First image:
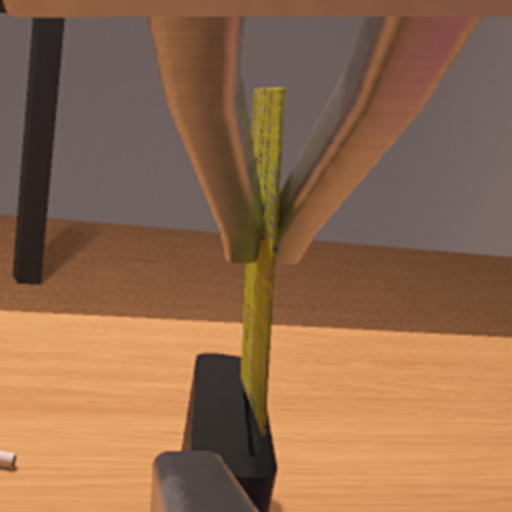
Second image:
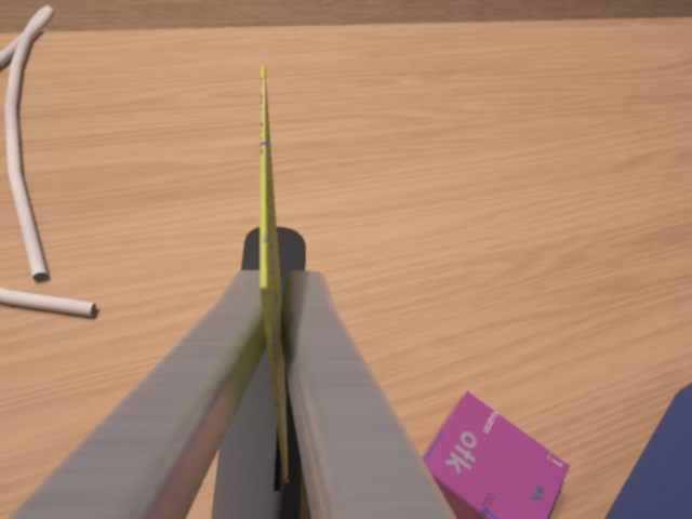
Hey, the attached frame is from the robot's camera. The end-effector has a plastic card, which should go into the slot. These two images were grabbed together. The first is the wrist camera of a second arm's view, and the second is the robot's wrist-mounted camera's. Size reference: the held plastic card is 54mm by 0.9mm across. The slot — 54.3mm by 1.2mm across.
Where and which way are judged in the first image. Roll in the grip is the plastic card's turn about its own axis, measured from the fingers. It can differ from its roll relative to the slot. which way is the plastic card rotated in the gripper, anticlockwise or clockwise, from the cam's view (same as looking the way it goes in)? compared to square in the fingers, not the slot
anticlockwise
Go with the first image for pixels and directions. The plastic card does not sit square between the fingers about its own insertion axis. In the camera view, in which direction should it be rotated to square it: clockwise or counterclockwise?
Clockwise
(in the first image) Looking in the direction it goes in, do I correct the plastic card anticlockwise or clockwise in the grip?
clockwise
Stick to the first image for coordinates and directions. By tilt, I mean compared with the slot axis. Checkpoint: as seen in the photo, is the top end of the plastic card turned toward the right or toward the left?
left
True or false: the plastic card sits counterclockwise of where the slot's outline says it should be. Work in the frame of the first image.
True.
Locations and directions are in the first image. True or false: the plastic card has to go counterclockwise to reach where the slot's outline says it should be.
False.
